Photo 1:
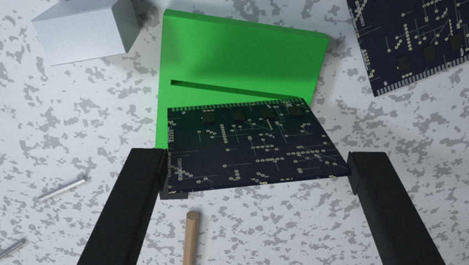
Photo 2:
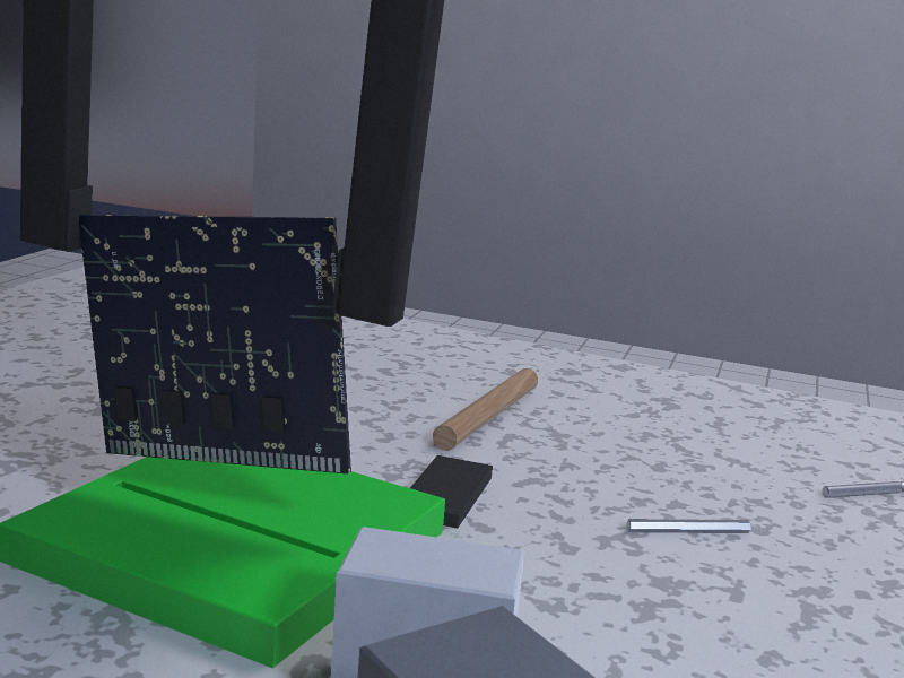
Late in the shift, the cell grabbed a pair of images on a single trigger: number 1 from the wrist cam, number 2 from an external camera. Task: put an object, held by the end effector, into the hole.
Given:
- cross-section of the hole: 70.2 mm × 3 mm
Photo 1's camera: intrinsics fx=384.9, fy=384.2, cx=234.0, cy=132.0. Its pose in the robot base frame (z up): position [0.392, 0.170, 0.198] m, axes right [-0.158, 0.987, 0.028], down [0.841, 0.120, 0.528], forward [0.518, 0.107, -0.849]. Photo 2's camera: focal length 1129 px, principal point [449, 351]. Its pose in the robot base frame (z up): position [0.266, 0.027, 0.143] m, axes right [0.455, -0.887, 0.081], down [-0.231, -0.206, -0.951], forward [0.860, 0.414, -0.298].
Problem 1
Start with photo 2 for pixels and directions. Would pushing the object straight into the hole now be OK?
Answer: Not yet. Tilt the object's back end 6° right and 4° toward the camera, pivoting on its leading end. Twist it 9° clockwise, as seen from its back end. Then slide it straight in.
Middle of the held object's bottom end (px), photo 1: [236, 104]
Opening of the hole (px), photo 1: [236, 91]
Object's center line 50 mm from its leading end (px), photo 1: [256, 162]
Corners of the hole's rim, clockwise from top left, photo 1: [171, 79], [300, 97], [299, 101], [170, 84]
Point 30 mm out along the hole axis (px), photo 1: [238, 118]
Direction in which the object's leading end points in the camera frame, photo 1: [-0.15, -0.53, 0.84]
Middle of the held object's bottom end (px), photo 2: [224, 462]
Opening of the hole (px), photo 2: [222, 517]
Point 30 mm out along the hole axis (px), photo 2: [224, 408]
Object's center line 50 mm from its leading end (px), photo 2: [206, 268]
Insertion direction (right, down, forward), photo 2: [-0.08, 0.95, 0.30]
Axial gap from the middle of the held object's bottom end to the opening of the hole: 15.5 mm
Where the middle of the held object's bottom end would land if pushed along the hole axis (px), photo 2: [223, 517]
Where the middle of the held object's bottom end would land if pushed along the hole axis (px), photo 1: [235, 90]

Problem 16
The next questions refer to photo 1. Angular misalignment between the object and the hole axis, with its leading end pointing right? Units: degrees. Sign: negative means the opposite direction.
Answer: -7

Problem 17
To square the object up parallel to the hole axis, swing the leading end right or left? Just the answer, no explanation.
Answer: Right
